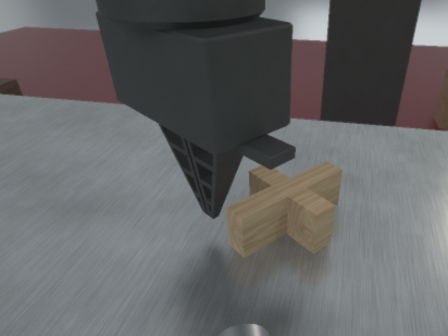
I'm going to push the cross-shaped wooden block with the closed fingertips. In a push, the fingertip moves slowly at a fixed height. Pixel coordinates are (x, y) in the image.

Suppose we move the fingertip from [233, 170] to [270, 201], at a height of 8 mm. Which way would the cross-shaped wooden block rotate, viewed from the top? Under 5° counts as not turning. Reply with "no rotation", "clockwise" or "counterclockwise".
no rotation
